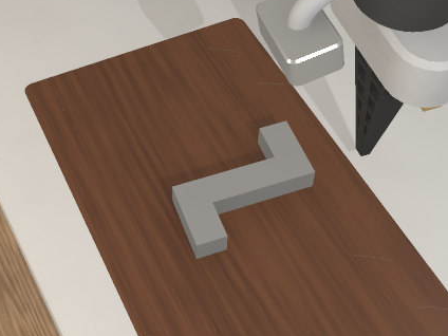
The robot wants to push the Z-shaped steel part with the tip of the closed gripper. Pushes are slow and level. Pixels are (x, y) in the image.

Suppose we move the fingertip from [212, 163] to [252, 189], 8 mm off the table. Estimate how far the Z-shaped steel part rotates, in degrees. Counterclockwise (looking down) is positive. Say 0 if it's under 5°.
0
